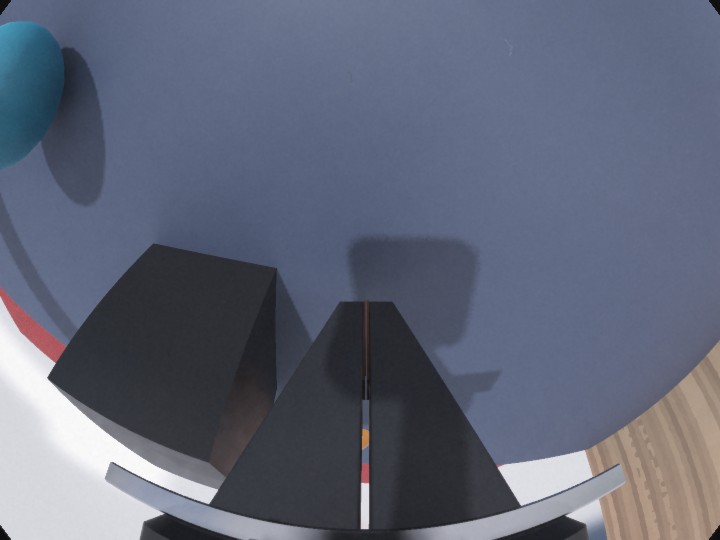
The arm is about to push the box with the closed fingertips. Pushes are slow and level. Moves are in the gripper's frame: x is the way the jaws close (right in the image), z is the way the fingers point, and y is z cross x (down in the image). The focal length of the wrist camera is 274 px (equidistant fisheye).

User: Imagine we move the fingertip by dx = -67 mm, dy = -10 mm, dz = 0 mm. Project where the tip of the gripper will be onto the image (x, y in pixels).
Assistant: (185, 286)

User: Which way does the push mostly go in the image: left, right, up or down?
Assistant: left

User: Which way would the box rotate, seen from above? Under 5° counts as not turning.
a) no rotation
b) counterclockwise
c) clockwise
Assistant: b

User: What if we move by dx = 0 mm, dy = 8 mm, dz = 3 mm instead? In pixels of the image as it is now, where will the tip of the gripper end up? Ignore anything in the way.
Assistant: (366, 322)

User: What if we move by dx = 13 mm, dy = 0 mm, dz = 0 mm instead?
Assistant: (405, 312)

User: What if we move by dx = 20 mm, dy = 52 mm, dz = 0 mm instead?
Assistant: (407, 387)

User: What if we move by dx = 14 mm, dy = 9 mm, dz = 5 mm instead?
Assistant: (403, 320)

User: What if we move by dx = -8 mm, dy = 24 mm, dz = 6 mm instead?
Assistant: (347, 344)

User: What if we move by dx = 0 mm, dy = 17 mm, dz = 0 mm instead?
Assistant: (366, 343)
